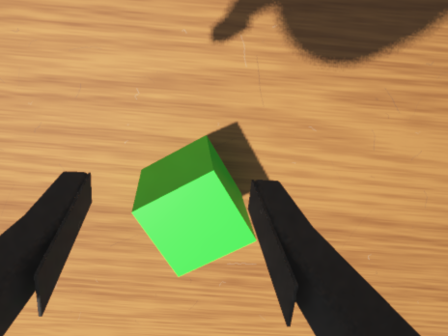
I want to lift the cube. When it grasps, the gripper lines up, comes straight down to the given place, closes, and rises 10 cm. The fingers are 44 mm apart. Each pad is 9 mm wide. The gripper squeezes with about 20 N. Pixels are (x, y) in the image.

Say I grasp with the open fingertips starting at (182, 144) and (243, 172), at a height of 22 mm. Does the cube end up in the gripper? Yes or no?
No
